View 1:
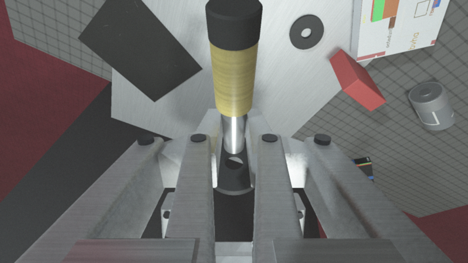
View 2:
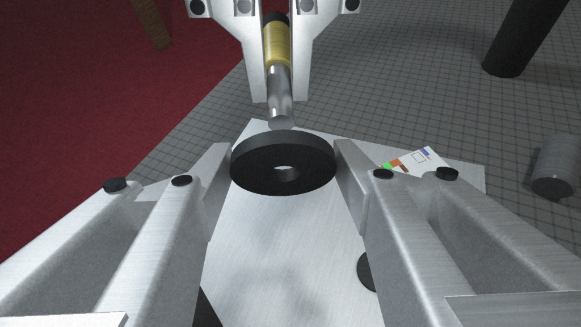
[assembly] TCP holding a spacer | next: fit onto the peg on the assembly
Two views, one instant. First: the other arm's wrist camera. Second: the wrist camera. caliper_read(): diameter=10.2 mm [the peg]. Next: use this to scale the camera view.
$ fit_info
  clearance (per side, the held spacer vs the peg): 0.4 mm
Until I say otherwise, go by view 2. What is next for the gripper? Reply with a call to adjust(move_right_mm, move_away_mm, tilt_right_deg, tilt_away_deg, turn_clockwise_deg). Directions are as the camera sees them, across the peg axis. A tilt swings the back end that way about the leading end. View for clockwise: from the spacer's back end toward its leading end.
adjust(0.0, 0.0, 0, 0, 0)
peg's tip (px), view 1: (233,145)
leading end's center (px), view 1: (233,160)
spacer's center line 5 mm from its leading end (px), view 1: (233,165)
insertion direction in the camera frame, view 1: [0.00, -0.59, -0.81]
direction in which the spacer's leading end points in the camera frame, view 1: [0.01, -0.60, -0.80]
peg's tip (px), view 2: (281,124)
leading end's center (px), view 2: (283,161)
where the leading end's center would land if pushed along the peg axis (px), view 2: (281,124)
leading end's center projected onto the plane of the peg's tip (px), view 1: (233,145)
